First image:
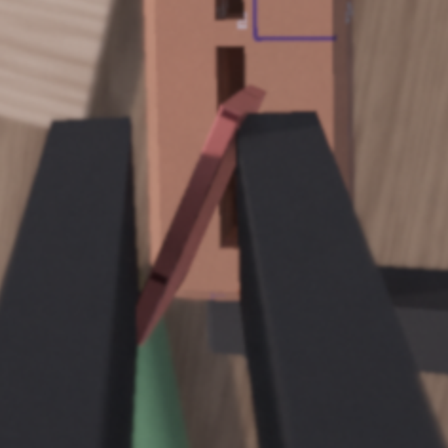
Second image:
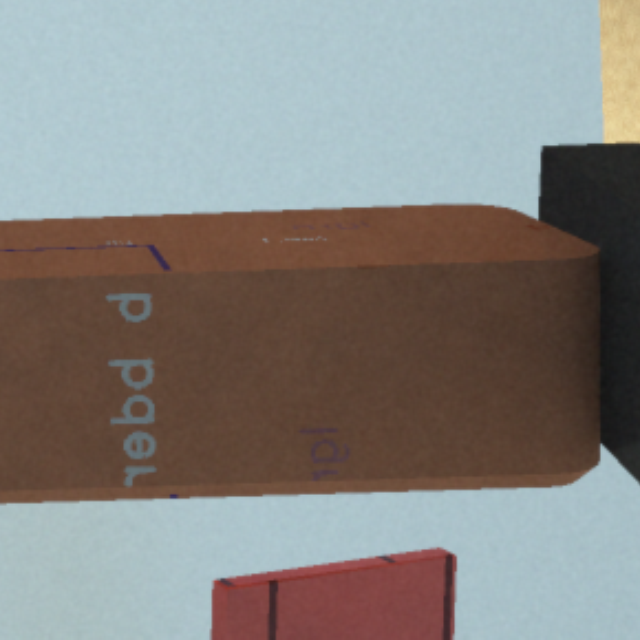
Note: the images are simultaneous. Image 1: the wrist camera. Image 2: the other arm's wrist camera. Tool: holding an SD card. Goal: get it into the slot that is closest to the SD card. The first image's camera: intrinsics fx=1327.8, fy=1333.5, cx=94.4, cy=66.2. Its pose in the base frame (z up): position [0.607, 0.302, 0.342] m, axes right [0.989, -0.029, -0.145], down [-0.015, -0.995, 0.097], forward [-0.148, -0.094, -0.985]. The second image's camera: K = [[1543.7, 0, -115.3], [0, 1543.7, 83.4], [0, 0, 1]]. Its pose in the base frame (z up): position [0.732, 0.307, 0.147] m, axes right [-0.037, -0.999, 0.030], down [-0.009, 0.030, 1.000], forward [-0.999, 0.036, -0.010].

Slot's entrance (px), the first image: (232, 148)
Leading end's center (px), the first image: (218, 181)
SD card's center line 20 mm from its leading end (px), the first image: (196, 207)
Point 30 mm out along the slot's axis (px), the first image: (191, 197)
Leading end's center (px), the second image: (338, 566)
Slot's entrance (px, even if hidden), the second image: (311, 441)
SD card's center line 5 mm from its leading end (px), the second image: (336, 623)
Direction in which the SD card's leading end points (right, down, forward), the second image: [0.02, -1.00, -0.04]
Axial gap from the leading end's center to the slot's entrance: 11.1 mm
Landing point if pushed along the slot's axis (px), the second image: (335, 440)
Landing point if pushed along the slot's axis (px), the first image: (231, 164)
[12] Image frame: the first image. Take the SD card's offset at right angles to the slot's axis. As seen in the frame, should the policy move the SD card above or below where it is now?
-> Above
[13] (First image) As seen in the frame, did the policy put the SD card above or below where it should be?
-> Below
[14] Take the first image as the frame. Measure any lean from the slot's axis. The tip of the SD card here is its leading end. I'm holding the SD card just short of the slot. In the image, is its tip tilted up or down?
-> Down
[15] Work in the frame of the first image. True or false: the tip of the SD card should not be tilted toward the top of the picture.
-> False
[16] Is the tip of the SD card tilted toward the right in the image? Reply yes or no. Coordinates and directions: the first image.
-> no
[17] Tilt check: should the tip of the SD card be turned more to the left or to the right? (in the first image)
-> right
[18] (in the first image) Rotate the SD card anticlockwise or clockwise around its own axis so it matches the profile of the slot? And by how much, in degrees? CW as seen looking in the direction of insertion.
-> 24° anticlockwise
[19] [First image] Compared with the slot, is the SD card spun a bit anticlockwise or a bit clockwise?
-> clockwise
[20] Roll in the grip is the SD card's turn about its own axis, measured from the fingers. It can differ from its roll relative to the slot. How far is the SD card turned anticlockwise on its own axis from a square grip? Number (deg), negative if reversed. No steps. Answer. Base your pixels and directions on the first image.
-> -25
